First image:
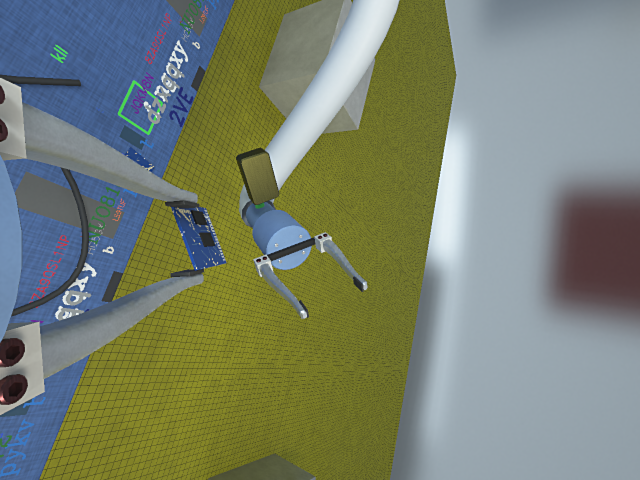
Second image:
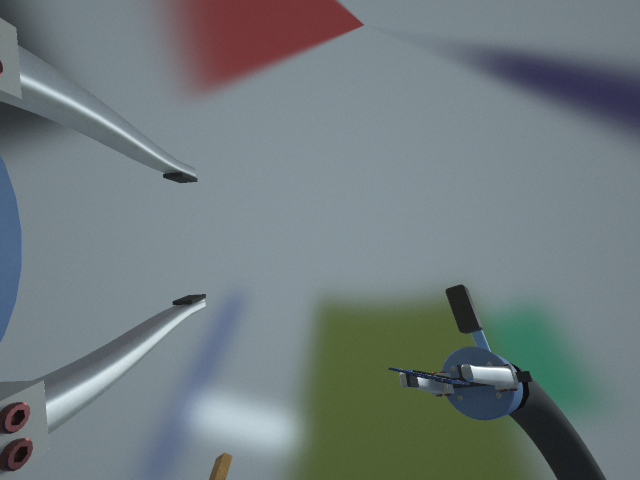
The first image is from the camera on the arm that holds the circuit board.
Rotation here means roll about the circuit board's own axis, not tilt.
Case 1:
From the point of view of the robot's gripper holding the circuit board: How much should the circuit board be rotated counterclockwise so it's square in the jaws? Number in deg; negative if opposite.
-16.9

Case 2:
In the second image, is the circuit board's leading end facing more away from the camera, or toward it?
toward
